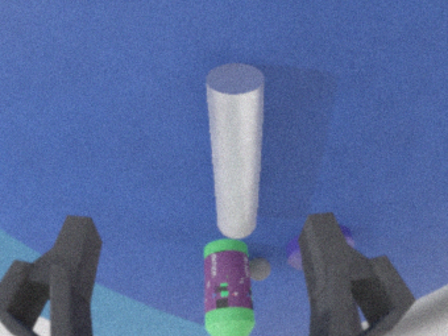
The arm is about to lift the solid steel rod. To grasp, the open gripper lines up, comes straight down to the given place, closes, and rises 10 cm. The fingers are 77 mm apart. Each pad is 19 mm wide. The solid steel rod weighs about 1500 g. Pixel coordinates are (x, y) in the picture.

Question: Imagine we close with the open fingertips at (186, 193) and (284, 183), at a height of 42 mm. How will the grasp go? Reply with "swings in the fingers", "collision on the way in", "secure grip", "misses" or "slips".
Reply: misses
